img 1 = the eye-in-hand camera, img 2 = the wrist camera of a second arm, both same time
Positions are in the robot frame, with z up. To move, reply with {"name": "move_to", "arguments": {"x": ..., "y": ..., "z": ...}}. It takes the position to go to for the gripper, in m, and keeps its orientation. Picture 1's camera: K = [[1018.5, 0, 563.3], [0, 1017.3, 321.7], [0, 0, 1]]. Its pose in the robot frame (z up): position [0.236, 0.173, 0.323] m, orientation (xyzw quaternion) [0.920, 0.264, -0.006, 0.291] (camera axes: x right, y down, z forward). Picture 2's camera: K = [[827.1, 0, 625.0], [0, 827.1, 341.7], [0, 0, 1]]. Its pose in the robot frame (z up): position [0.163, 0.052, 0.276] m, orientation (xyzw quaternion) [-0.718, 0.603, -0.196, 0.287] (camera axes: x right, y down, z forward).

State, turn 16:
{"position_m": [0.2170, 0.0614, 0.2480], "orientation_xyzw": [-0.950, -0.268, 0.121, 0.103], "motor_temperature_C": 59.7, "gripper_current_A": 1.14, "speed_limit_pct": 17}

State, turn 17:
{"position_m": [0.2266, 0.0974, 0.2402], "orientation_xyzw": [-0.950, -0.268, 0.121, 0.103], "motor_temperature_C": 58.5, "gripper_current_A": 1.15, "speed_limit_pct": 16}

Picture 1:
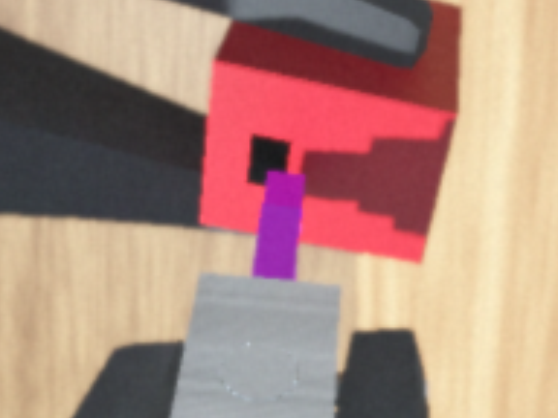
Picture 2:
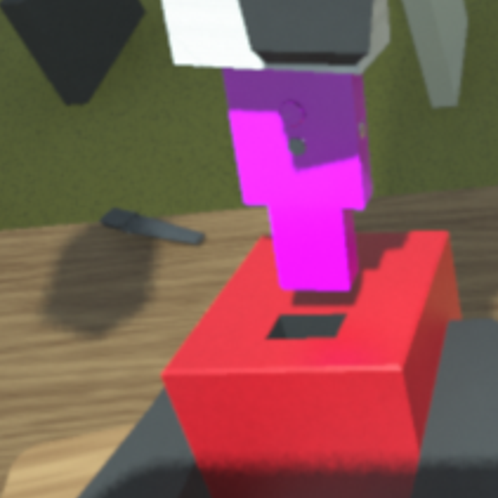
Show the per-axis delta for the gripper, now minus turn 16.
[0.0096, 0.0360, -0.0078]
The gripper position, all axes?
[0.2266, 0.0974, 0.2402]
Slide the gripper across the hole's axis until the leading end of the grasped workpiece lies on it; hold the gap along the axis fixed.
{"name": "move_to", "arguments": {"x": 0.2237, "y": 0.0982, "z": 0.2410}}
